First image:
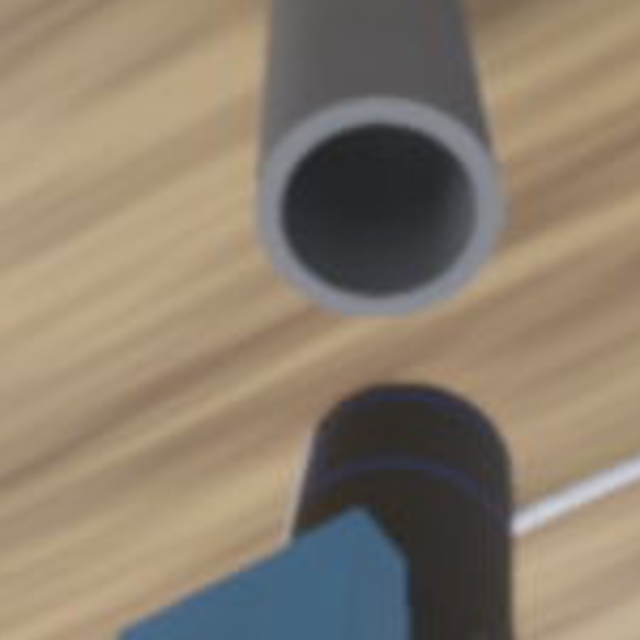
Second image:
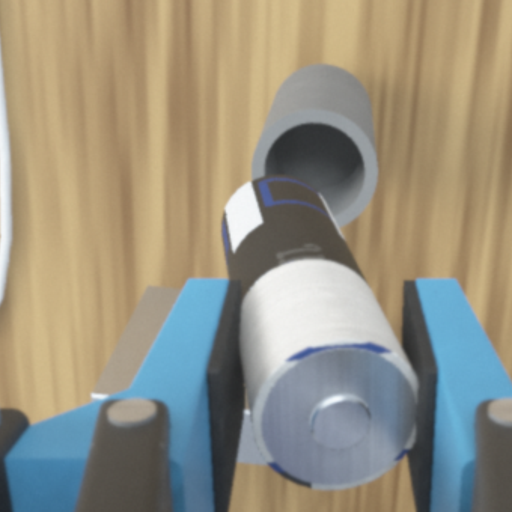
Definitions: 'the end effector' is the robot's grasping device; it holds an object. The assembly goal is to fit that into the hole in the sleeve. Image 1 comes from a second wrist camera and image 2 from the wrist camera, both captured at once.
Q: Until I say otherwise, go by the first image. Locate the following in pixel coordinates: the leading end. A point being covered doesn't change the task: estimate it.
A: (406, 475)
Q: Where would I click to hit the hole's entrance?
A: (378, 212)
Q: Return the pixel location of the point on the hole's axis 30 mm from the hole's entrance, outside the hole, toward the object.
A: (387, 347)
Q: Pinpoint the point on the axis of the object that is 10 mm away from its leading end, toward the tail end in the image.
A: (400, 526)
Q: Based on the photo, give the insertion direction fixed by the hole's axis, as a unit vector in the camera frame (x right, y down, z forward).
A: [-0.01, -0.51, 0.86]
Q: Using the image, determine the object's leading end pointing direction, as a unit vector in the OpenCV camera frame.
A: [0.09, -0.38, 0.92]
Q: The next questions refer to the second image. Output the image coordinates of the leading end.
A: (276, 227)
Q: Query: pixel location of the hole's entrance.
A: (314, 172)
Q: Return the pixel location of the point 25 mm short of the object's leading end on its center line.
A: (292, 277)
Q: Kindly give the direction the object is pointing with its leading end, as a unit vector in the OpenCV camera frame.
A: [-0.15, -0.40, 0.90]
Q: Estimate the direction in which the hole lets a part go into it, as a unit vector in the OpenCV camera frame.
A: [0.03, -0.41, 0.91]
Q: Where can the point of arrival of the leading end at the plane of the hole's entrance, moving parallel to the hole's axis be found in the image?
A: (290, 164)
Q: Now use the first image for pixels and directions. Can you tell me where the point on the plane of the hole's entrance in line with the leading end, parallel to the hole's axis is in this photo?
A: (389, 254)
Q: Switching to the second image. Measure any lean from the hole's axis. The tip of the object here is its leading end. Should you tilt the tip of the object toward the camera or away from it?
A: toward
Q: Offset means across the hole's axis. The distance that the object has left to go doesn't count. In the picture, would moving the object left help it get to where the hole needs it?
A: No
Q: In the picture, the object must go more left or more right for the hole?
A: More right
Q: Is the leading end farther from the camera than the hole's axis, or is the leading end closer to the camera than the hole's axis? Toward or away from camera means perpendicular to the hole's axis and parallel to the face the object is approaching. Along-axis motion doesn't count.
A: Closer
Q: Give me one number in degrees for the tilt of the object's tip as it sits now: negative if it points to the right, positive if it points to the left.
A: +10°
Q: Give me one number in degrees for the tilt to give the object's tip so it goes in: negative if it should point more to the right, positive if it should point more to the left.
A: -10°
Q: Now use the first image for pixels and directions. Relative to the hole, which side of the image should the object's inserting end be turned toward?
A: Left
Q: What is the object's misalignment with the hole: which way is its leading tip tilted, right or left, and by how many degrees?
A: Right, 5 degrees
